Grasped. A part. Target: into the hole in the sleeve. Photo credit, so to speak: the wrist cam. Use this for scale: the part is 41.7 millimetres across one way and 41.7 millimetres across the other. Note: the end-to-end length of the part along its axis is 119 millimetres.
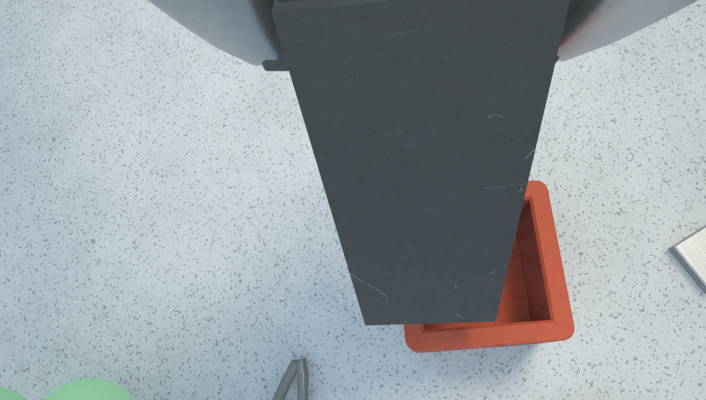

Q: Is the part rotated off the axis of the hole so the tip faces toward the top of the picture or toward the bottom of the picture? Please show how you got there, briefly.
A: Tip at [425, 267]
50 mm back along its center line: [422, 179]
If it were straight, that would be at [426, 234]
The difference has a component of 57.7 px toward the top of the picture
At about 3.67 px/mm, that's 57.7 / 3.67 = 15.7 mm
Its top leans asin(15.7 / 50) = 18° that way, so its tip points toward the bottom of the picture
Answer: down
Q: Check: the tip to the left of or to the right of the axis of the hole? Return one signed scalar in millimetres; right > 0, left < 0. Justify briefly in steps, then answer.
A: Tip at [425, 267], hole at [478, 262]
Gap along the axis ≈ 13.7 mm
Pushed straight in, it lands at [425, 273]
Its miss has a component of 53.1 px left
Scale that way ≈ 2.74 px/mm
Offset = 53.1 / 2.74 = 19.4 mm
Answer: -19.4
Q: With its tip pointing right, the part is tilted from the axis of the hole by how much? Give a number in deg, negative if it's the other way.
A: 1
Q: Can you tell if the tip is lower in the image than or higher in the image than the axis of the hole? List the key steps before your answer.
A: Tip at [425, 267], hole at [478, 262]
Gap along the axis ≈ 13.7 mm
Pushed straight in, it lands at [425, 273]
Its miss has a component of 9.5 px toward the bottom of the picture
Scale that way ≈ 2.69 px/mm
Offset = 9.5 / 2.69 = 3.5 mm
Answer: lower
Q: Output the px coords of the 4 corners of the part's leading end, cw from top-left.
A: [368, 222], [477, 216], [492, 320], [368, 323]
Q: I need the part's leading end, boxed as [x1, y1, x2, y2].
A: [368, 216, 492, 323]
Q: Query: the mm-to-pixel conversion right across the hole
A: 2.8
